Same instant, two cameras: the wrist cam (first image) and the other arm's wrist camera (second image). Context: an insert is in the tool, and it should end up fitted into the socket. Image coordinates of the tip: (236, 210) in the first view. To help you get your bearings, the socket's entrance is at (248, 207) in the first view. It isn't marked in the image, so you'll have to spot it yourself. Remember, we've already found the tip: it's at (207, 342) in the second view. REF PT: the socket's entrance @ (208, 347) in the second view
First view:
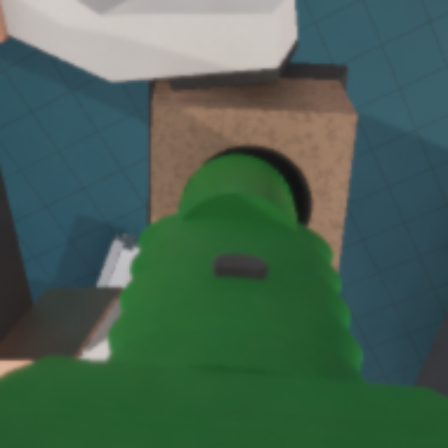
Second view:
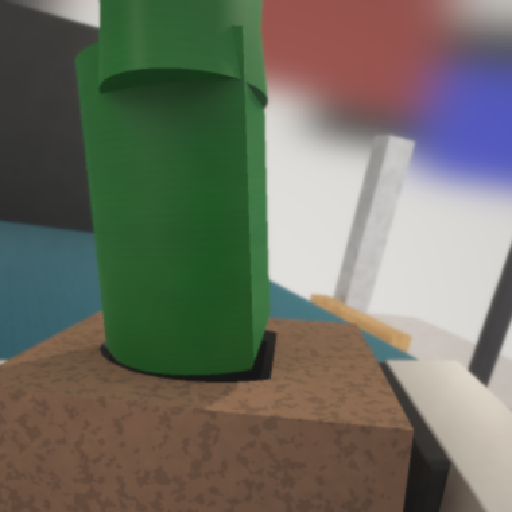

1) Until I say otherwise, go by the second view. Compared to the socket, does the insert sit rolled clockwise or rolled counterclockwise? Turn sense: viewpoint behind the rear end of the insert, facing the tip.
clockwise

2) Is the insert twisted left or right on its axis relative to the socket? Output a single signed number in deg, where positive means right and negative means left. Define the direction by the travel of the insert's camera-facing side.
-2

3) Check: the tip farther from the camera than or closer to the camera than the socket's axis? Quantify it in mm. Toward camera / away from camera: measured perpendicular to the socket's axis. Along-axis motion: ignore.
closer, 1.8 mm

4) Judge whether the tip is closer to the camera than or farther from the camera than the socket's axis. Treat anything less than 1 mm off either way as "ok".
closer

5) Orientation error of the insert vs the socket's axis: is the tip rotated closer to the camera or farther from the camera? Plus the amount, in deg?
farther, 1°

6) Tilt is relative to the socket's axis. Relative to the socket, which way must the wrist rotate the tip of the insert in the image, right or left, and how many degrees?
Left, 5 degrees
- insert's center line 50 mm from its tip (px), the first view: (234, 352)
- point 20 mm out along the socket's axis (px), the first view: (254, 263)
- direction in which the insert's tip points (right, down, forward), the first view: [0.02, -0.43, 0.90]
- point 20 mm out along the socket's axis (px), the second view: (217, 105)
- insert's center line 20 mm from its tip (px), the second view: (192, 87)
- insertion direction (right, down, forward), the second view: [-0.03, 0.97, 0.23]
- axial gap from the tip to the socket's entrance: 0.9 mm
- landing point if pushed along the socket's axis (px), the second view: (206, 352)
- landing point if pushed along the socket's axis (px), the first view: (236, 208)
